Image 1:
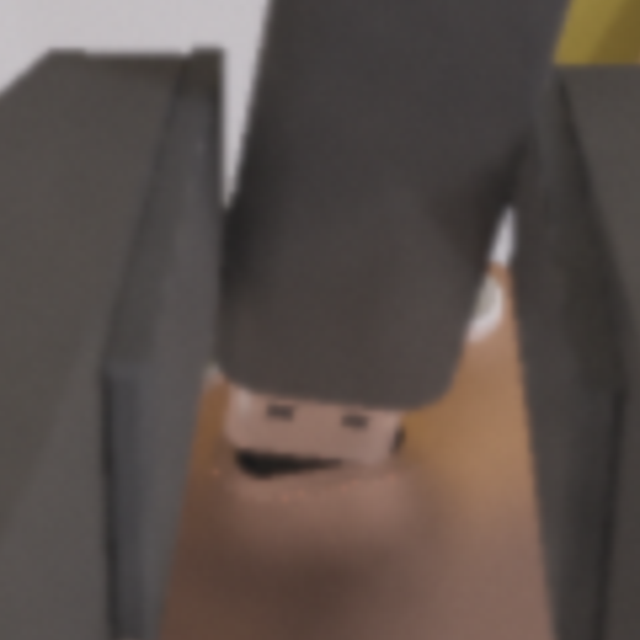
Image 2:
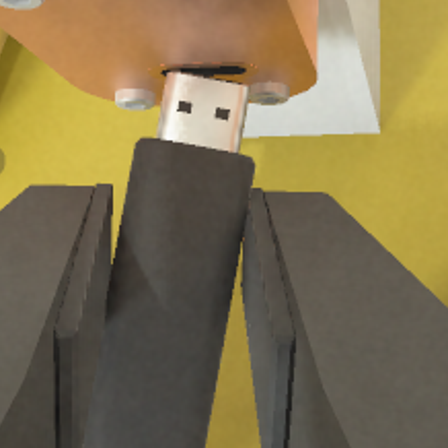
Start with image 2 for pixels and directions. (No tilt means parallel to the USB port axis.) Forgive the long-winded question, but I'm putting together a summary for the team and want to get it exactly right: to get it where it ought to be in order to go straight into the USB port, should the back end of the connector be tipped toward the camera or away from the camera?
Toward

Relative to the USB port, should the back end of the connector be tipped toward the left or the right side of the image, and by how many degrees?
Toward the right side, 9 degrees

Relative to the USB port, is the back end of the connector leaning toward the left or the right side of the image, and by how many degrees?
Toward the left side, 9 degrees

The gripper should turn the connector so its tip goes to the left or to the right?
So the tip goes to the left.

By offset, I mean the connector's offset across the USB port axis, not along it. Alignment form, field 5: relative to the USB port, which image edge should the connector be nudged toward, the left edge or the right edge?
Left edge
